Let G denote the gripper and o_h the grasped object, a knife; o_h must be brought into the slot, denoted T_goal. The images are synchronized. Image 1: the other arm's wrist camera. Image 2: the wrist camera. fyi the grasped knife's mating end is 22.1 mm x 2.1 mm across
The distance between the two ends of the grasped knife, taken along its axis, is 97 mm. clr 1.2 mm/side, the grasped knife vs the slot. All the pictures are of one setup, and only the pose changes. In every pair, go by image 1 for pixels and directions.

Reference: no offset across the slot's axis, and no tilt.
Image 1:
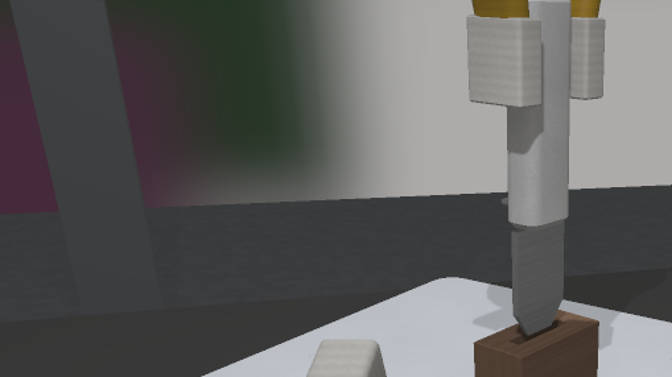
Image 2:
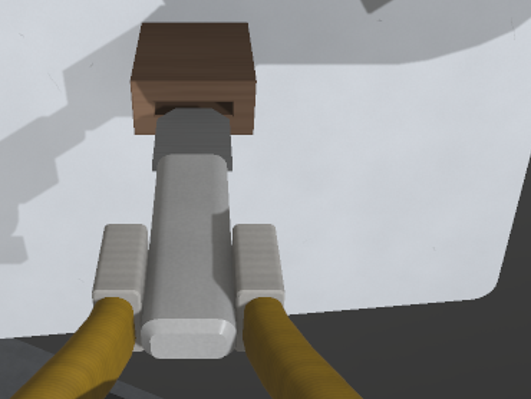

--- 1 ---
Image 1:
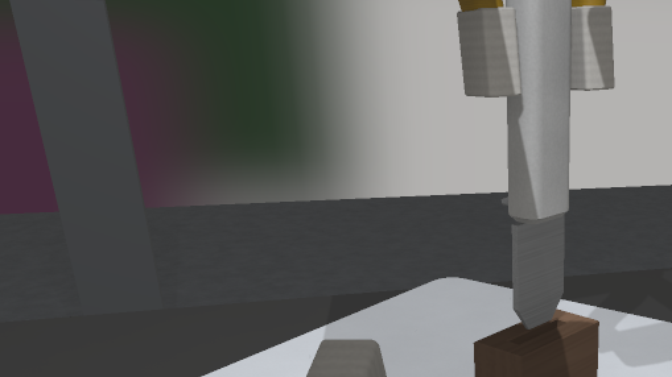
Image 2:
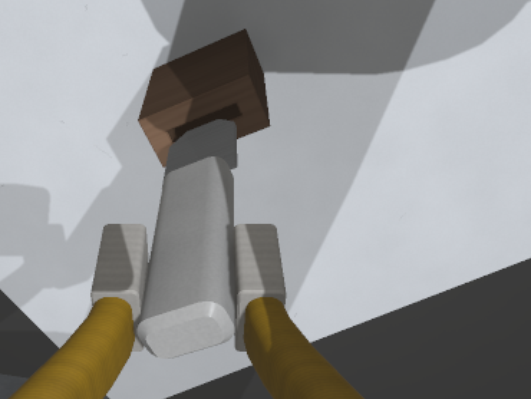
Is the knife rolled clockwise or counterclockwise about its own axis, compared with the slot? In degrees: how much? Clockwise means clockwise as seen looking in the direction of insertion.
0°
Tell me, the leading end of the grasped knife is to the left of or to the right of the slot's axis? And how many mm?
right, 0.1 mm
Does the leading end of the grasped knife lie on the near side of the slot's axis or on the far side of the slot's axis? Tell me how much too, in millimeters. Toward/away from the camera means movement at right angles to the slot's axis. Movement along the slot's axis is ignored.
near side, 0.1 mm
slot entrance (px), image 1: (538, 330)
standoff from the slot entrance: 2.1 mm

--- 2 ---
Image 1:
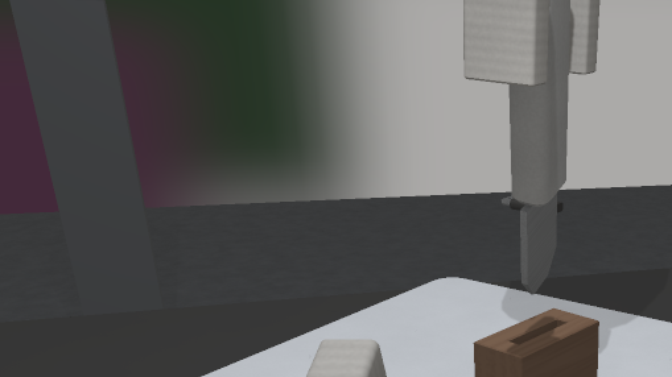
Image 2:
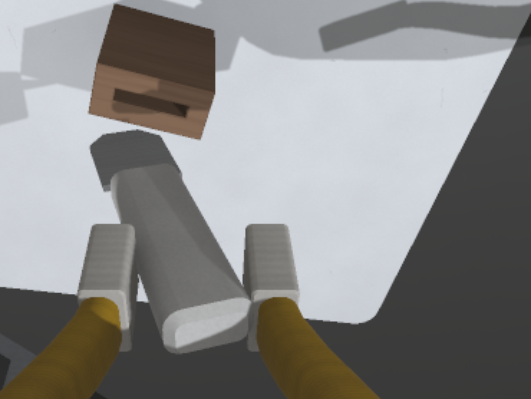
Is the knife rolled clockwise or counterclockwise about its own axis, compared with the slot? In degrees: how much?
counterclockwise, 15°
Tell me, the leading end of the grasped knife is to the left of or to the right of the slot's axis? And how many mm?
right, 0.2 mm
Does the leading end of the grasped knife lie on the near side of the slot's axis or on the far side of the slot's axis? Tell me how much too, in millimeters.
far side, 9.7 mm
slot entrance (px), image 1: (538, 330)
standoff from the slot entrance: 11.9 mm

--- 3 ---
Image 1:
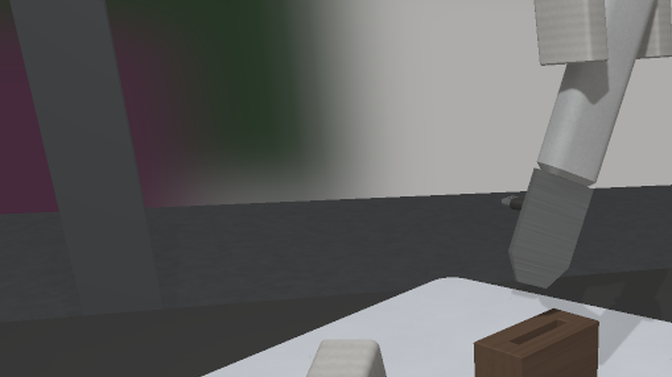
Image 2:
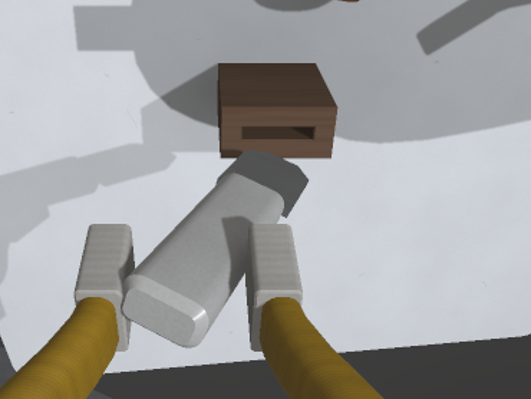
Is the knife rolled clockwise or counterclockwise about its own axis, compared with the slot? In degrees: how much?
clockwise, 17°
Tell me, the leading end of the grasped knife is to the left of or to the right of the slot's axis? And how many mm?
left, 2.3 mm
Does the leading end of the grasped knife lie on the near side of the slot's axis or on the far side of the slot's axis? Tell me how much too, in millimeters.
far side, 1.8 mm
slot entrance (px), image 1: (538, 330)
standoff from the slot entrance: 14.5 mm
